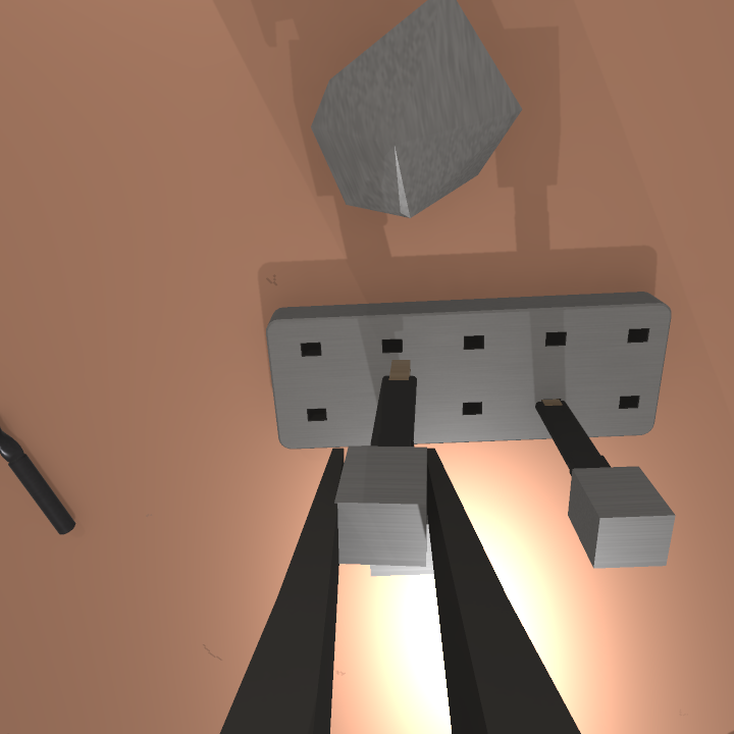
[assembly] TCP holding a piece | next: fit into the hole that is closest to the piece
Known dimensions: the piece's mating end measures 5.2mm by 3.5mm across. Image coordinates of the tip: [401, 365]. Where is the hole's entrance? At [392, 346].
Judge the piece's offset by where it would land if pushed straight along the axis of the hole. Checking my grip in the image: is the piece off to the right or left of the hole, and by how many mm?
Right, 2 mm

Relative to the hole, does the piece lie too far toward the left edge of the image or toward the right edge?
It lies too far toward the right edge.

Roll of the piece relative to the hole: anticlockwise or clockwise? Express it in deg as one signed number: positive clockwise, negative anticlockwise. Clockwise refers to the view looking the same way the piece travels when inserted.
0

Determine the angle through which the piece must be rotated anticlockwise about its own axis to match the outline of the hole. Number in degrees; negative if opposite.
0

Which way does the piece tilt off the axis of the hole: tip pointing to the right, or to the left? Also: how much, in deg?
5 degrees right

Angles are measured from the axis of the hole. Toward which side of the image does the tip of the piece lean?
Right

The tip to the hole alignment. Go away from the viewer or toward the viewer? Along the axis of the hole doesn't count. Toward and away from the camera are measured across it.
Toward

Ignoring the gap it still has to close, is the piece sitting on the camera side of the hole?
No

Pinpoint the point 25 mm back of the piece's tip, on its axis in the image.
[396, 404]

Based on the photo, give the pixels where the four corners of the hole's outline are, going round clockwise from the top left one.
[382, 340], [401, 339], [401, 351], [383, 352]

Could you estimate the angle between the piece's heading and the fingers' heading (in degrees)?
5

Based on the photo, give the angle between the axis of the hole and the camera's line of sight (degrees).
21

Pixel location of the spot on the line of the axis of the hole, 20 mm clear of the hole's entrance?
[394, 373]

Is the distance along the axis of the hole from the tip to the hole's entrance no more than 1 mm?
No

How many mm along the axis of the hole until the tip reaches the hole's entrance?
8 mm

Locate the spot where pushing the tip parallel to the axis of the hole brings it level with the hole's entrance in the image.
[400, 355]
